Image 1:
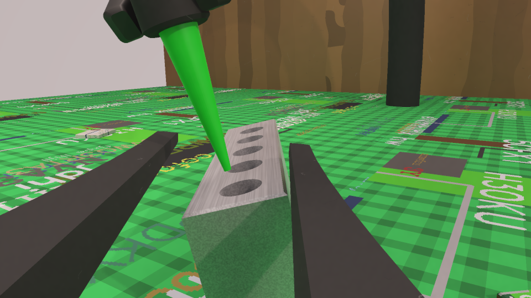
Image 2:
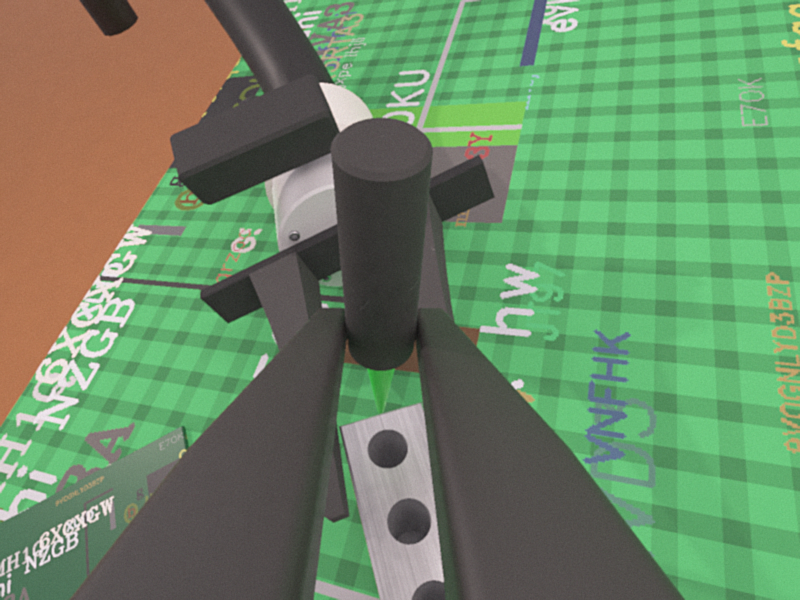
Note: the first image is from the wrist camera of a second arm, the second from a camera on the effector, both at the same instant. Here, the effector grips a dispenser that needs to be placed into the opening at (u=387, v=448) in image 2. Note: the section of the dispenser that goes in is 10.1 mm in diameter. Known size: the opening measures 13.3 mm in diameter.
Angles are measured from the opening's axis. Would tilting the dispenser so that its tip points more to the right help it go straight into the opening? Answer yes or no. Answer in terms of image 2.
yes

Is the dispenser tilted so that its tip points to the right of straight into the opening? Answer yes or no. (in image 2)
no

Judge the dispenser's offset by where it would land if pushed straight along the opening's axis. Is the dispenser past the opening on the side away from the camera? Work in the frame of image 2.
Yes

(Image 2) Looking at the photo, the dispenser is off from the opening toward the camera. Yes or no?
No
